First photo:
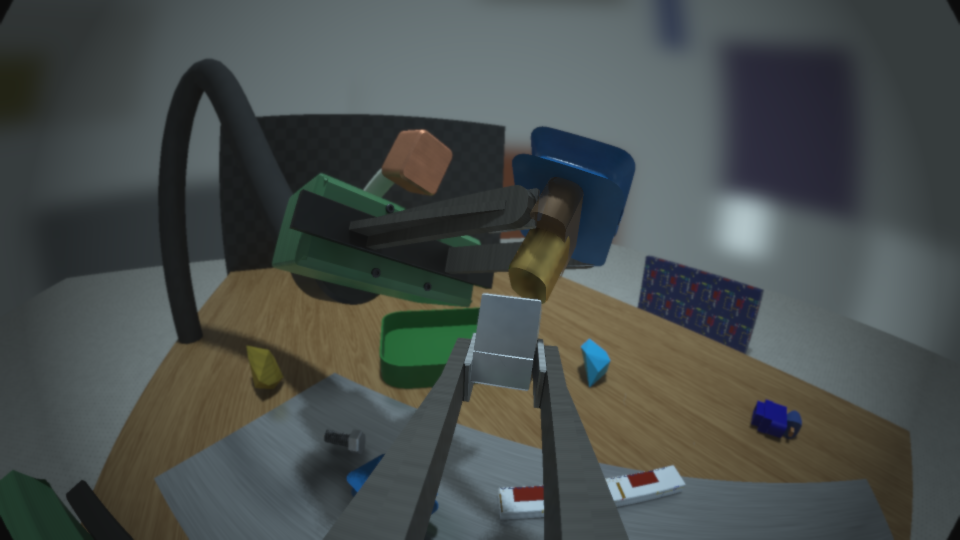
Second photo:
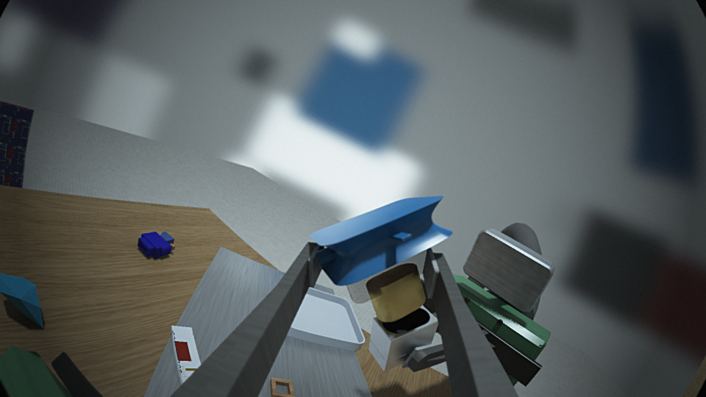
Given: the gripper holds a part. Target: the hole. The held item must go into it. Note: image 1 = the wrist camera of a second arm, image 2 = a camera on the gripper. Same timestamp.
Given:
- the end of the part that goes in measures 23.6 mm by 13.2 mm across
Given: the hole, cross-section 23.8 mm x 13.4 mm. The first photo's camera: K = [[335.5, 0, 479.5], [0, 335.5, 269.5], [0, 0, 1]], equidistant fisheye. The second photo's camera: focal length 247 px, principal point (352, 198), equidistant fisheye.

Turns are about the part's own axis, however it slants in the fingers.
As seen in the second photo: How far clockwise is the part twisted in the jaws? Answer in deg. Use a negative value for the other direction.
-26

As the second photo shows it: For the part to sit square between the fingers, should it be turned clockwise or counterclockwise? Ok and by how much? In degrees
26° clockwise

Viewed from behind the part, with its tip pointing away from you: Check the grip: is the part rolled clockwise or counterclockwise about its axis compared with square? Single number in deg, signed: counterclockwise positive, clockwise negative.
26
